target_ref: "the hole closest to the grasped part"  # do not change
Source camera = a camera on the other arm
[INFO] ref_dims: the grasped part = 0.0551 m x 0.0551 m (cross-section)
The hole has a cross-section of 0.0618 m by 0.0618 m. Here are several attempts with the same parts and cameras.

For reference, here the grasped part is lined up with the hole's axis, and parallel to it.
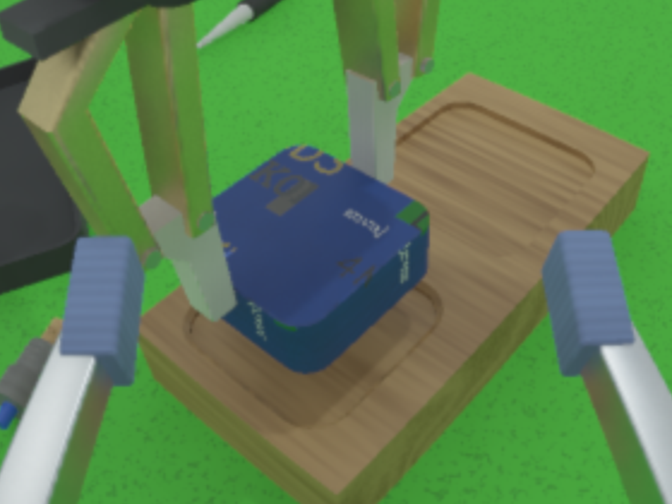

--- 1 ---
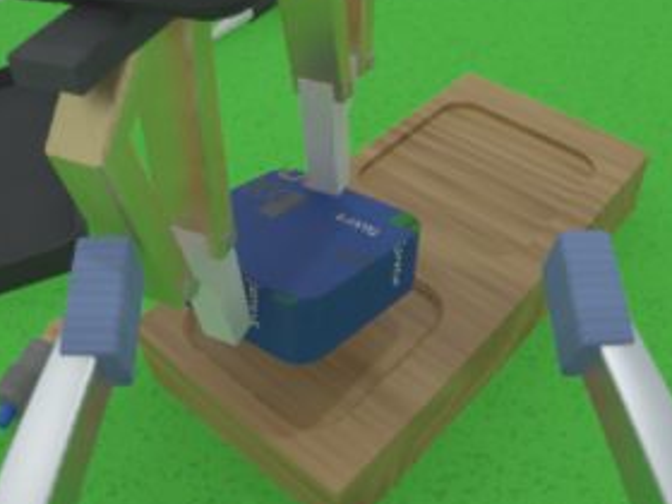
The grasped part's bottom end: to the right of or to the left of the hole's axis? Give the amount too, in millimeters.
4.5 mm left

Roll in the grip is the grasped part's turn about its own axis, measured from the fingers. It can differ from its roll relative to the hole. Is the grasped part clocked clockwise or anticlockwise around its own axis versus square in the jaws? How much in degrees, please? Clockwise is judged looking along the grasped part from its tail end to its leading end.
12.9° clockwise

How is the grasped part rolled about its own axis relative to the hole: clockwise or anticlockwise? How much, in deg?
4.1° anticlockwise

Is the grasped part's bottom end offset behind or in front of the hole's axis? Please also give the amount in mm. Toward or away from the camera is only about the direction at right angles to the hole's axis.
4.0 mm in front
